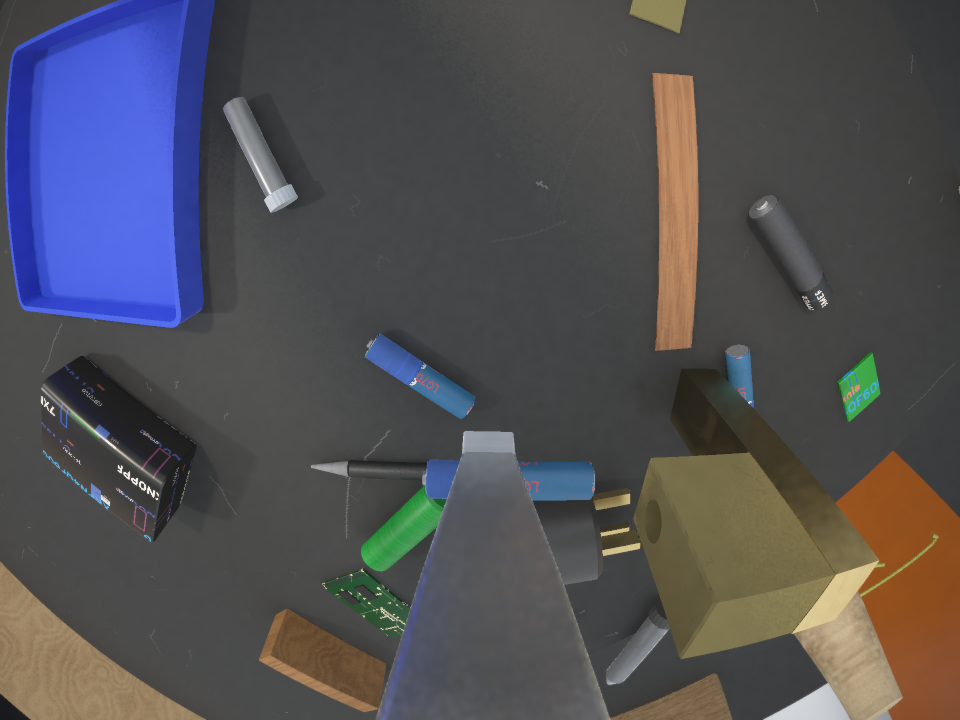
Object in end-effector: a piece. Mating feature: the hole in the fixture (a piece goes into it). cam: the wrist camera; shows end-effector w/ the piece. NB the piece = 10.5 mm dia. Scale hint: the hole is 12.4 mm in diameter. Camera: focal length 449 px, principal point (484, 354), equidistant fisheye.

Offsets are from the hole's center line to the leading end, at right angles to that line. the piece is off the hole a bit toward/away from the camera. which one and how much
away, 2.8 mm
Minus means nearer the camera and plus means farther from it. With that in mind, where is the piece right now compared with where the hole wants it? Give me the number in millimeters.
+2.8 mm
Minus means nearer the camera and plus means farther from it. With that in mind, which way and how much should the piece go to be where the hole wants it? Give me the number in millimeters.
-2.8 mm
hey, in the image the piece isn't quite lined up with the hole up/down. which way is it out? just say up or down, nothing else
up
